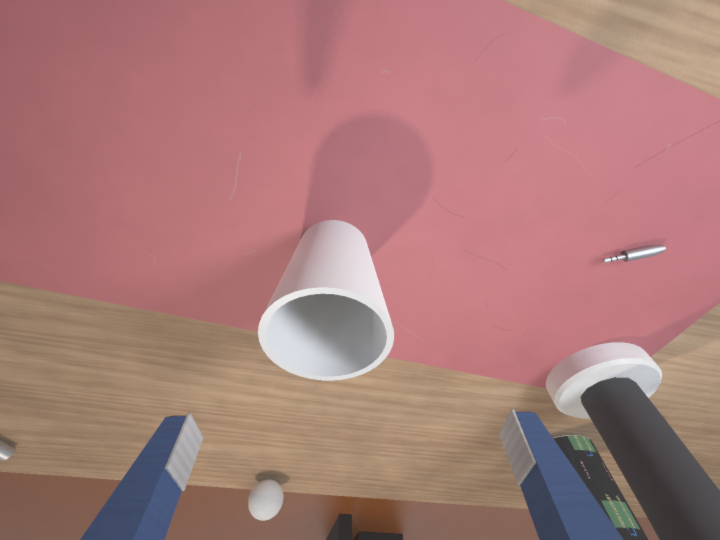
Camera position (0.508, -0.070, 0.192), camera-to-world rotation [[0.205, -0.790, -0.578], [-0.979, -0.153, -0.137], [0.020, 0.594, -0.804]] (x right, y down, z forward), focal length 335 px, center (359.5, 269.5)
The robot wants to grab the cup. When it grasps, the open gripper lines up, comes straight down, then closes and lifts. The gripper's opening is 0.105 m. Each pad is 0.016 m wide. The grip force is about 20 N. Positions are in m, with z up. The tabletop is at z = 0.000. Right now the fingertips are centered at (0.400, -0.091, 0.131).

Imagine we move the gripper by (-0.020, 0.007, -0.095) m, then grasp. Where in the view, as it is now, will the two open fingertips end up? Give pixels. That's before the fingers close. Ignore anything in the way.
(246, 288) and (421, 287)

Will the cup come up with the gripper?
Yes

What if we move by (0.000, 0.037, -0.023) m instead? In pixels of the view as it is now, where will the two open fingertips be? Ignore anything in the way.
(116, 358) and (393, 356)

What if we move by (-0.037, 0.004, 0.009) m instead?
(183, 497) and (459, 493)

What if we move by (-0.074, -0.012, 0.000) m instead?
(235, 509) and (456, 505)

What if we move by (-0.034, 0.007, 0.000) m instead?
(185, 468) and (451, 464)
